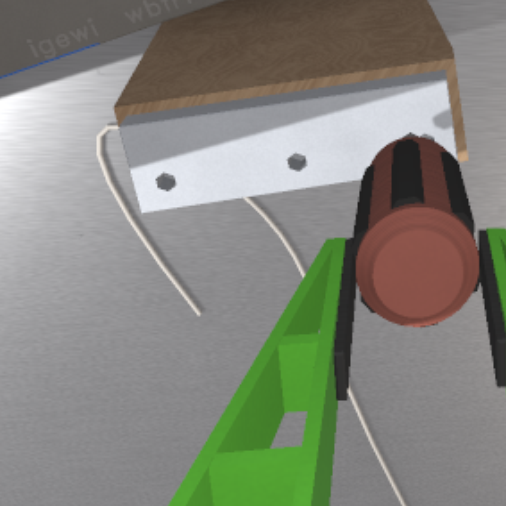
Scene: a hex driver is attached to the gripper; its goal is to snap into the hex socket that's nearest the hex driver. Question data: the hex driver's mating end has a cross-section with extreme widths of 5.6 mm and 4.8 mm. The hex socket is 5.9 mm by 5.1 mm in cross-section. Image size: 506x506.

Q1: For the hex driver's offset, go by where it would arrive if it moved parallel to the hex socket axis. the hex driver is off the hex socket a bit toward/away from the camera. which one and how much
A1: toward, 4.0 mm
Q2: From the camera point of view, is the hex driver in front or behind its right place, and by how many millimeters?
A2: In front, 4.0 mm
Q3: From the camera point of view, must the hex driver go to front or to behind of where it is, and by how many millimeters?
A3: To behind, 4.0 mm
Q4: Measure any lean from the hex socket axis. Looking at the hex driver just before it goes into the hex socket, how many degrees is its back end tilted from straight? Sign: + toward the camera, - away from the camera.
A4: +12°
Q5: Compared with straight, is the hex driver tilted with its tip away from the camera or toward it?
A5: It's tilted with its tip away from the camera.
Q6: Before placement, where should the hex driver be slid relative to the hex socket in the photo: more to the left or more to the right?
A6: It should be slid more to the right.
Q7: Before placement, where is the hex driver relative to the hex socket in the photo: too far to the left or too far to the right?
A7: It's too far to the left.
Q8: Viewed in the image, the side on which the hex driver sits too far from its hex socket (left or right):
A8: Left
